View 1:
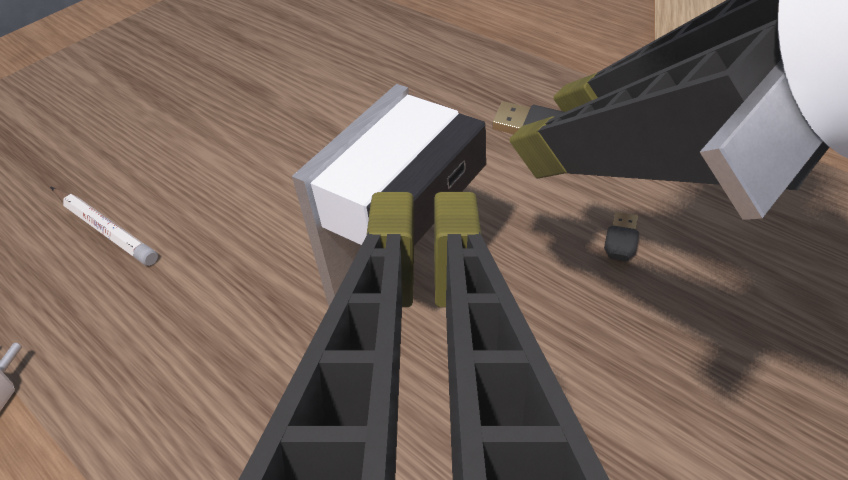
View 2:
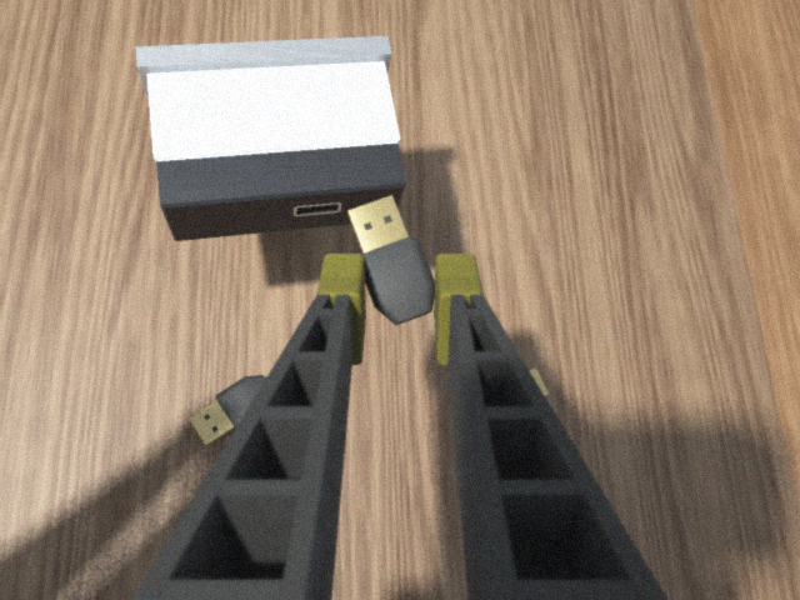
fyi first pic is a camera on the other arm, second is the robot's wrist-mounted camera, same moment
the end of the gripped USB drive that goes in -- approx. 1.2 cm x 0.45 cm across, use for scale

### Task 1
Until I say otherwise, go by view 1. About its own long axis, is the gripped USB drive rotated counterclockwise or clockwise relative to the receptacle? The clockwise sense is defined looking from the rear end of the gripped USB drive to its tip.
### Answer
counterclockwise

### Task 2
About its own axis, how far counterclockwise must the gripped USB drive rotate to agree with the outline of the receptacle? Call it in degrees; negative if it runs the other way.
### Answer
-8

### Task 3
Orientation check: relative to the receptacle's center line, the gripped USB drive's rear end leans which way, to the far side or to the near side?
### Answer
far side

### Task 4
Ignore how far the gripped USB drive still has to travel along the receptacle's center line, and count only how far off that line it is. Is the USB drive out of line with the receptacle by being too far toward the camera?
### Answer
Yes
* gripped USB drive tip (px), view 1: (497, 114)
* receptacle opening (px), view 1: (456, 174)
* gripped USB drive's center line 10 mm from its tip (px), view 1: (521, 120)
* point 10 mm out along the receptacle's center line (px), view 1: (476, 181)
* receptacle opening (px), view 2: (317, 209)
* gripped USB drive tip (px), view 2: (370, 205)
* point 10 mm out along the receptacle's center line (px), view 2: (322, 240)
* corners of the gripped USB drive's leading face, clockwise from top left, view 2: (347, 210), (392, 194), (391, 200), (348, 215)
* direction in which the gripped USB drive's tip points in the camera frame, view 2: [-0.36, -0.92, 0.16]
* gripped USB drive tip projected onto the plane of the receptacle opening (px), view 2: (361, 156)
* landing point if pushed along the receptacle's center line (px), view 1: (466, 105)
